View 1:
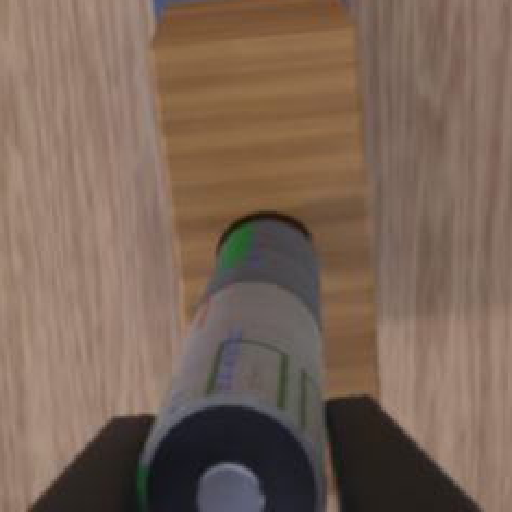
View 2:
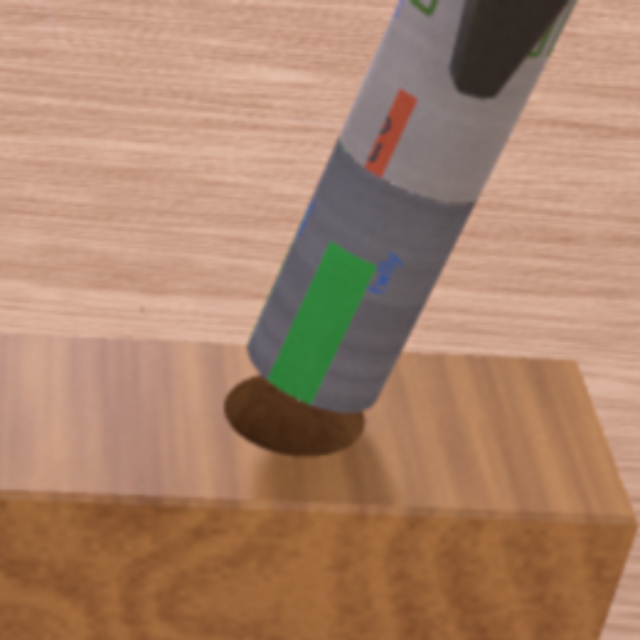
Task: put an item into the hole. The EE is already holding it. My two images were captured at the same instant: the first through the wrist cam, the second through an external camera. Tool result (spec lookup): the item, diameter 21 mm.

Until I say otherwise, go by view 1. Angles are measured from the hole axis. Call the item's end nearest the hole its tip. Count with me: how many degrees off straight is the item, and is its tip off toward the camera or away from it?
15 degrees, away from the camera.
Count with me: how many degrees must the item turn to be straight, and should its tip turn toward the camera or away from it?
15 degrees, toward the camera.
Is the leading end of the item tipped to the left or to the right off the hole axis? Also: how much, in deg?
5 deg right
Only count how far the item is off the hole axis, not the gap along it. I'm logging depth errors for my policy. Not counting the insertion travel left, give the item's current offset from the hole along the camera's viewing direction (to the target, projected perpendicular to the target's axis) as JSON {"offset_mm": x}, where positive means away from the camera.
{"offset_mm": -1.5}
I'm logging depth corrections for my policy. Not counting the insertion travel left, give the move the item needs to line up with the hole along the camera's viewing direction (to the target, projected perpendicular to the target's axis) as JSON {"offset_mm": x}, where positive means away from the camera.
{"offset_mm": 1.5}
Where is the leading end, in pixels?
(267, 272)
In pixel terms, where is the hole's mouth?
(266, 257)
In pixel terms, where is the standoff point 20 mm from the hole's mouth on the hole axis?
(270, 319)
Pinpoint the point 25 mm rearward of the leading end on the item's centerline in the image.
(259, 323)
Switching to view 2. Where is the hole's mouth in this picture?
(294, 413)
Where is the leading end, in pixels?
(311, 372)
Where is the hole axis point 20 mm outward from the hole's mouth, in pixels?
(313, 300)
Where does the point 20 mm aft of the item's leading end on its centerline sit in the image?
(366, 256)
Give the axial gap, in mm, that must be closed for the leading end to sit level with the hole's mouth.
7.7 mm
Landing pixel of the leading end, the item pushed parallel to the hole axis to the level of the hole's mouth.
(304, 414)
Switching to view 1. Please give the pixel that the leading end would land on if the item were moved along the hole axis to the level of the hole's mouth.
(266, 250)
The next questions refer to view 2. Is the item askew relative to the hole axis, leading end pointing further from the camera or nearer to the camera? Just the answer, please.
Nearer
